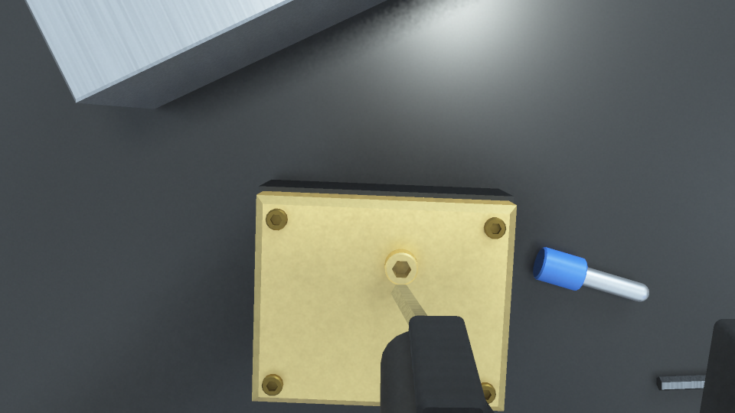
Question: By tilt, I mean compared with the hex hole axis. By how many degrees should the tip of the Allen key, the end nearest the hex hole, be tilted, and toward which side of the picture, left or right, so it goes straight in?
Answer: 6.6° to the right

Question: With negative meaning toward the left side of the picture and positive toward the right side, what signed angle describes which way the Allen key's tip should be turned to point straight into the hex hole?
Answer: +6.6°

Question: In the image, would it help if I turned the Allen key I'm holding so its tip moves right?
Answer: Yes

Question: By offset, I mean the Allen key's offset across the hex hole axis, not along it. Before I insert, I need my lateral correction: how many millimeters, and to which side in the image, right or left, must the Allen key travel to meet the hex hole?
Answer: 1 mm, right

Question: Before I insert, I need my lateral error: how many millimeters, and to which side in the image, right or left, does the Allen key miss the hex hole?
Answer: 1 mm, left

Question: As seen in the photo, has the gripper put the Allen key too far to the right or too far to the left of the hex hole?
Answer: It has put it too far to the left.

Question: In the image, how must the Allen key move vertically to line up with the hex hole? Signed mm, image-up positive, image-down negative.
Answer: +1 mm
